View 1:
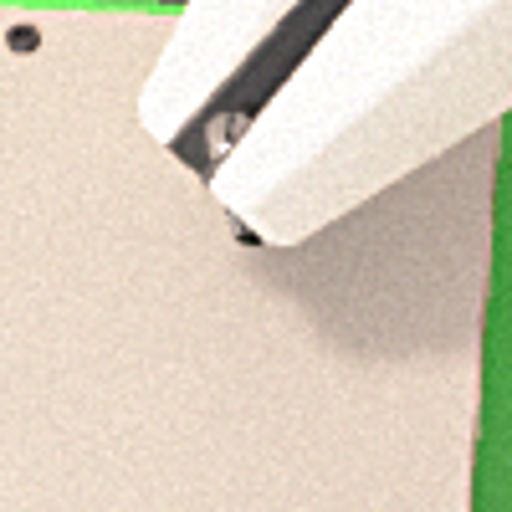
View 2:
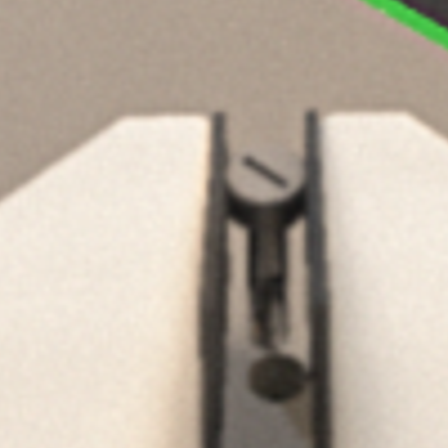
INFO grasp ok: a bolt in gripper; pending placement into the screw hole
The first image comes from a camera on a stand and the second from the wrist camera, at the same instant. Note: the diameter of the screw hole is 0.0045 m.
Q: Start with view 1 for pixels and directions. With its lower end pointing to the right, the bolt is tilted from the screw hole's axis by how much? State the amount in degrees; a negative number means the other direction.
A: -0.9
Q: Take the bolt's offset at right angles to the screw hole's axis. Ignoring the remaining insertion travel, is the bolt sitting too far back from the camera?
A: No.
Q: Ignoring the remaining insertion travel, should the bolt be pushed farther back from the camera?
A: Yes.
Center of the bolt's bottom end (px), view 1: [240, 227]
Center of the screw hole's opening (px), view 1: [251, 230]
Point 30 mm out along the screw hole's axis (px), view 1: [228, 53]
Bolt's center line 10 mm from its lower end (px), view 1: [234, 169]
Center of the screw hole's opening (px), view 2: [277, 377]
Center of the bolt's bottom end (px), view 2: [269, 335]
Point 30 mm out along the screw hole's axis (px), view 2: [271, 65]
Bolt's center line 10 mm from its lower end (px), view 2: [267, 240]
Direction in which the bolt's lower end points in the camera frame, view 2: [0.02, 0.77, 0.63]
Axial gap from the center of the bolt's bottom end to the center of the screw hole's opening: 2.5 mm
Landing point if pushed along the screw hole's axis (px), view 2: [269, 358]
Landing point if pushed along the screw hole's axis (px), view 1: [242, 240]
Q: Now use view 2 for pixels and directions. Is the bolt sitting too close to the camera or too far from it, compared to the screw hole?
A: Too far
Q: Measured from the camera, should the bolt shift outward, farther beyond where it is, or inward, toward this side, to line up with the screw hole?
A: Inward
